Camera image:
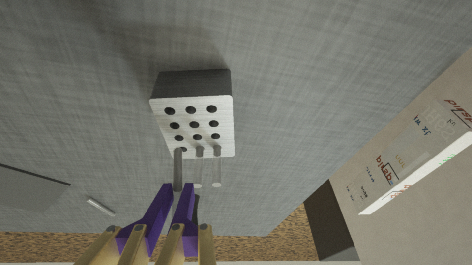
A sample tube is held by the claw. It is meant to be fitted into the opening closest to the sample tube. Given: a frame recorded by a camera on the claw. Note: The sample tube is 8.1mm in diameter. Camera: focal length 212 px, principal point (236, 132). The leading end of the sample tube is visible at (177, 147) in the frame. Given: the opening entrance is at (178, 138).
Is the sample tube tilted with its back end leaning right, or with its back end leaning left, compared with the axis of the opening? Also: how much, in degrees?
7° right

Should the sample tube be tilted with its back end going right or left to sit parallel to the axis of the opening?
Left
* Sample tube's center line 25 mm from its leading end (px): (177, 171)
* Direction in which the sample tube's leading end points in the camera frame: [-0.18, -0.74, 0.65]
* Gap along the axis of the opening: 1.04 cm
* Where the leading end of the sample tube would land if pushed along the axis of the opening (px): (179, 138)
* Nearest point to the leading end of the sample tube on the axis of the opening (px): (177, 147)
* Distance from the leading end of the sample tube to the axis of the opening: 0.07 cm
